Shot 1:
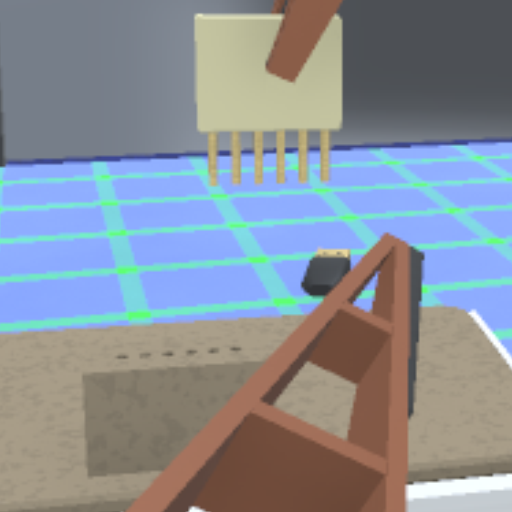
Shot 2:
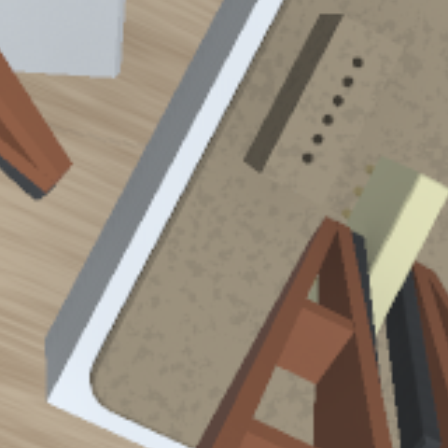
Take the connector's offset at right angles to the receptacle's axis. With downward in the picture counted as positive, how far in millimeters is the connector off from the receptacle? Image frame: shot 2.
+13.7 mm
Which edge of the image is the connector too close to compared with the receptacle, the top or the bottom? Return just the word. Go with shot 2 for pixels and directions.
bottom
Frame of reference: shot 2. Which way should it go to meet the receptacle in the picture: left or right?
Right
